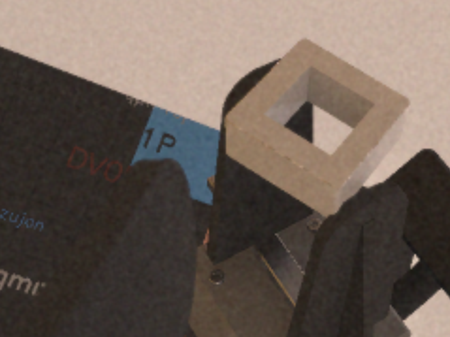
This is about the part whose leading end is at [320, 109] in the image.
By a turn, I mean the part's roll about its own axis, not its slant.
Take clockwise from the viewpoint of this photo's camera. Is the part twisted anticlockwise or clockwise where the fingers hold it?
Anticlockwise

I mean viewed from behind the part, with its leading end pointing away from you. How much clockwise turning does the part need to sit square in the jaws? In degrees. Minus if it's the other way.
-23

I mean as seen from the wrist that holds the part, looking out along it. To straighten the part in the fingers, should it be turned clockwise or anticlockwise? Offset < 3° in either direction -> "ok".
Anticlockwise

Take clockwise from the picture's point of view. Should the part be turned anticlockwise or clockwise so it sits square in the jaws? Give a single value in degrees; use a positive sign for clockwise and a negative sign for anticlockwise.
23
